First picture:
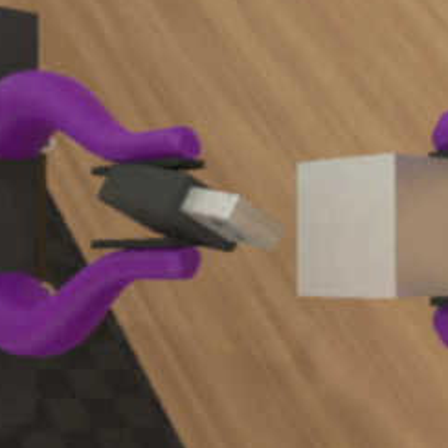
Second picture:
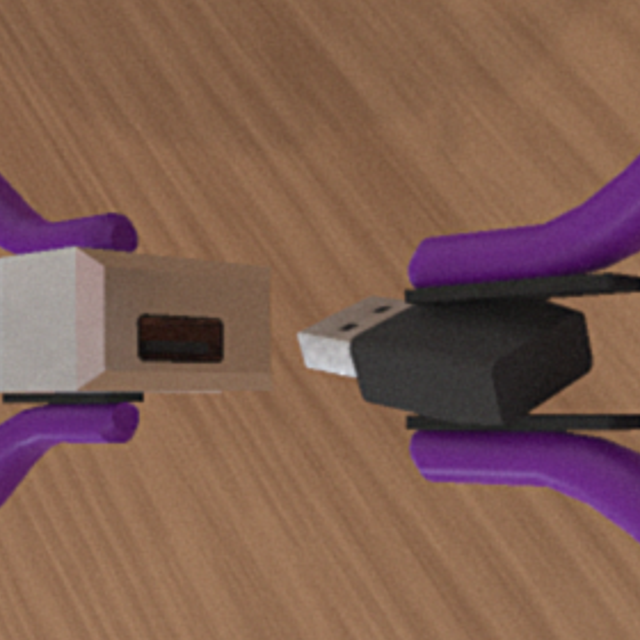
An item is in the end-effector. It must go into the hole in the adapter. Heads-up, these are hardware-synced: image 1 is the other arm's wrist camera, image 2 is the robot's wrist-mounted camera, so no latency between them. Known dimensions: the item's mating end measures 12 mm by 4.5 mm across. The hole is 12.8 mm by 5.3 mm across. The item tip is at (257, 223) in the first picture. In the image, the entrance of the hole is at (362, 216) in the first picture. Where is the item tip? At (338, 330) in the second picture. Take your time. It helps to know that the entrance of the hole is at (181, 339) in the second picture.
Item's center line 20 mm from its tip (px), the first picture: (181, 208)
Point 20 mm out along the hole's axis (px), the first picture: (275, 220)
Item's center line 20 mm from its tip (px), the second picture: (455, 351)
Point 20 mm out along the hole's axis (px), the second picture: (282, 333)
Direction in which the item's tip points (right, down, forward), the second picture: [-0.74, -0.14, 0.66]
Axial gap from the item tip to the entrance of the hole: 27.6 mm
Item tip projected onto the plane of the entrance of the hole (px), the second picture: (195, 339)
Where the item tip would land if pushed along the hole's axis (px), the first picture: (373, 217)
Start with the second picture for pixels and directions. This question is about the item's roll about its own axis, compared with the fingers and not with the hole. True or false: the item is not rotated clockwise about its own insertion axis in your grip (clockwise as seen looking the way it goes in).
True
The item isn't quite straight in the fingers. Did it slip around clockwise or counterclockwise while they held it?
It slipped around counterclockwise, 25 degrees.
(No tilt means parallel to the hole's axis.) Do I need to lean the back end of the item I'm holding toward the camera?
No.
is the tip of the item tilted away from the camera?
yes
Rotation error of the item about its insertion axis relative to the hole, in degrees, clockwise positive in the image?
-25
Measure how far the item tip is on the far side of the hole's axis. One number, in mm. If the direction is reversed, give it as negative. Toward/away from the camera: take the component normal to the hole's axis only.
2.2
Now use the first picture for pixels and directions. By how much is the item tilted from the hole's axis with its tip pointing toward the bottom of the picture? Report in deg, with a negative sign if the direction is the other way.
9
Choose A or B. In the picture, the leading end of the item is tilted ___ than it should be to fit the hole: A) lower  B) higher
A
